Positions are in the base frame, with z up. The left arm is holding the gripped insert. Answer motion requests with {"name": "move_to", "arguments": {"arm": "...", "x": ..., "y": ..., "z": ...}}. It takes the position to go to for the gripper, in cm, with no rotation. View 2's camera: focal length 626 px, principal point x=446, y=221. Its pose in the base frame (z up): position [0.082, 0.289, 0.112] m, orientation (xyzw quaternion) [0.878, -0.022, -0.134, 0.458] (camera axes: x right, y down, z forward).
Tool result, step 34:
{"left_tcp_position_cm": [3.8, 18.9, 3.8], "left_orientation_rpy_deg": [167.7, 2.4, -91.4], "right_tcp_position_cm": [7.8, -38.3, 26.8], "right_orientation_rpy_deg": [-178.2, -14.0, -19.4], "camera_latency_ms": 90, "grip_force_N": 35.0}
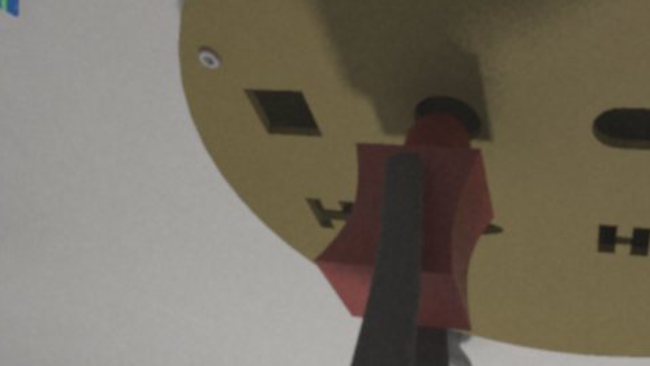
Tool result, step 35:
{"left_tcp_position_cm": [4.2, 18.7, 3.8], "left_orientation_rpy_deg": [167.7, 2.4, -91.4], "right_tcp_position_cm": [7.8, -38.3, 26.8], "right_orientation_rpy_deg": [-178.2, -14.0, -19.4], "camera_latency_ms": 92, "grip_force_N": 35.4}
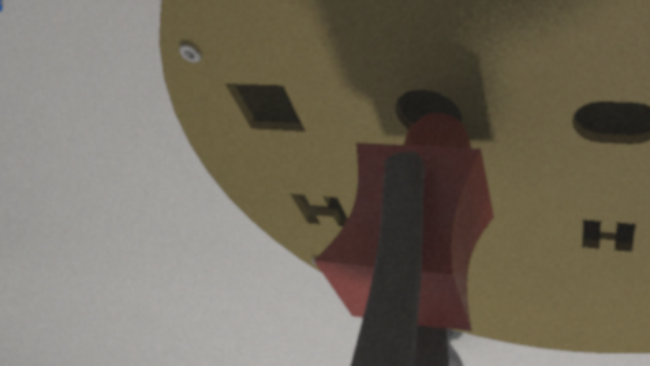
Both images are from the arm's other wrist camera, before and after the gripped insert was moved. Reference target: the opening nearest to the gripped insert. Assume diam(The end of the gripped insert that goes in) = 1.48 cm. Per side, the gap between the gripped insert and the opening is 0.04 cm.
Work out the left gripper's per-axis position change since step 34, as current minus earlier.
[0.4, -0.2, 0.0]
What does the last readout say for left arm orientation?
[167.7, 2.4, -91.4]
